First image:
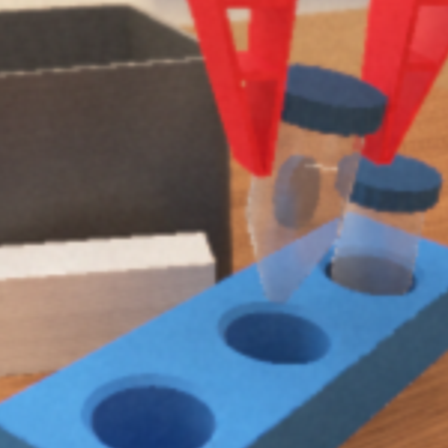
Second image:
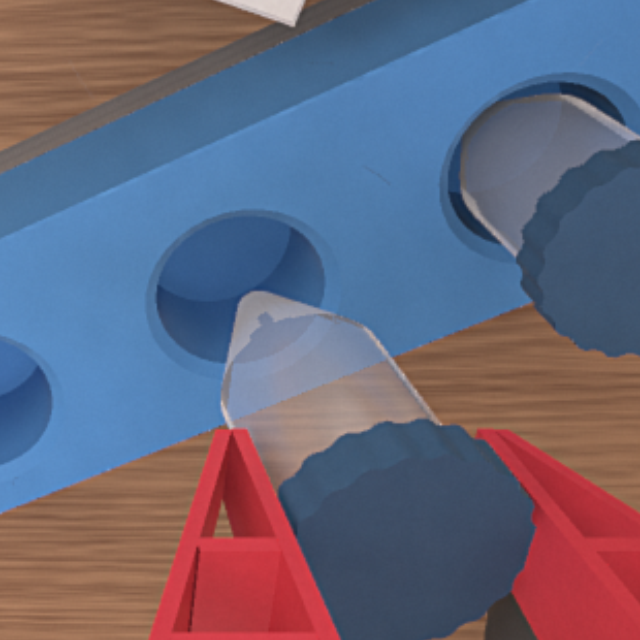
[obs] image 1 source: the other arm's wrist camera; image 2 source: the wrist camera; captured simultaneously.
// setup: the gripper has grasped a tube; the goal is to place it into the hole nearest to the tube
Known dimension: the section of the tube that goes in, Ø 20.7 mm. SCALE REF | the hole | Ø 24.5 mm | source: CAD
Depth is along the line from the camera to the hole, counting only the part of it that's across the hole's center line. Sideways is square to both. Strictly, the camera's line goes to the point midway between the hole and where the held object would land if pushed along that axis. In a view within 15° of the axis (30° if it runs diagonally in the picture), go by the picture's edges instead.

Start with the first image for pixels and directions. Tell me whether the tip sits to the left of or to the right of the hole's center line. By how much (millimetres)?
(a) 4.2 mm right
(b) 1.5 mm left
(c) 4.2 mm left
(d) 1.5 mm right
b
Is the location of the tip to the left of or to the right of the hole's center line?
left
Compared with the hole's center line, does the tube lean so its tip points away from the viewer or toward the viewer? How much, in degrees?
toward, 1 degree
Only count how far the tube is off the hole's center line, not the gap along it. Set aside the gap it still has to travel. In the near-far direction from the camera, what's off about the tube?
It's too far from the camera.
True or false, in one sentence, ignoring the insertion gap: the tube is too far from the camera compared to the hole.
True, it is too far from the camera.
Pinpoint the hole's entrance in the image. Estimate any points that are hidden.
(278, 331)
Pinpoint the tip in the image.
(276, 297)
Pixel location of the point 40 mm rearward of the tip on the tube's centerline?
(315, 123)
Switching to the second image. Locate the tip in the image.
(256, 306)
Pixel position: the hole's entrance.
(243, 298)
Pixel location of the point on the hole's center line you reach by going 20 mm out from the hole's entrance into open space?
(277, 374)
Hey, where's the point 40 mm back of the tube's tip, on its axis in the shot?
(375, 505)
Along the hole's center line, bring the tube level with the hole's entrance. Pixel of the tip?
(244, 281)
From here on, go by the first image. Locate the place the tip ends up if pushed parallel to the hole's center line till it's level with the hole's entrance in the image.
(272, 325)
